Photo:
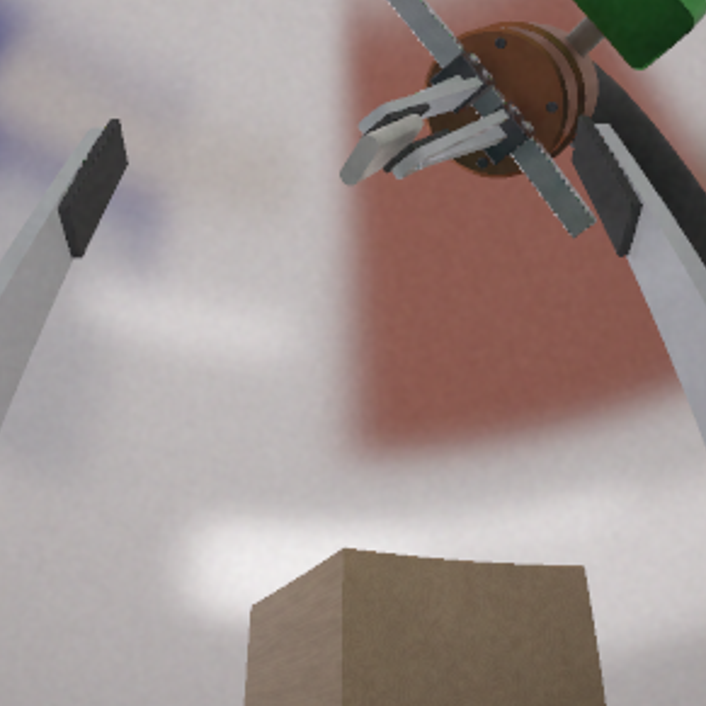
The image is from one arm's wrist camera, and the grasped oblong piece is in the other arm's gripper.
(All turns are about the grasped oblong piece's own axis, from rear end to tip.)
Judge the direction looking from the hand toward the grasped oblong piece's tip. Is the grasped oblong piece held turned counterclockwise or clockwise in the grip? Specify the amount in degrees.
Clockwise, 16 deg
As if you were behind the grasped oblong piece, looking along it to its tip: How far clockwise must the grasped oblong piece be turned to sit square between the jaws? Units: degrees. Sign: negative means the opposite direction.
-16
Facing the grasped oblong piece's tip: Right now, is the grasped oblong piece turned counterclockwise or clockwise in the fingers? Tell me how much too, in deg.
Counterclockwise, 16 deg
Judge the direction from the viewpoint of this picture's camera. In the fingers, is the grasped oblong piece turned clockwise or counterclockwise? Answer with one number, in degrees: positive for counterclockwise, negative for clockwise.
+16
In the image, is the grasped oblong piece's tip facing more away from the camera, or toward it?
Toward
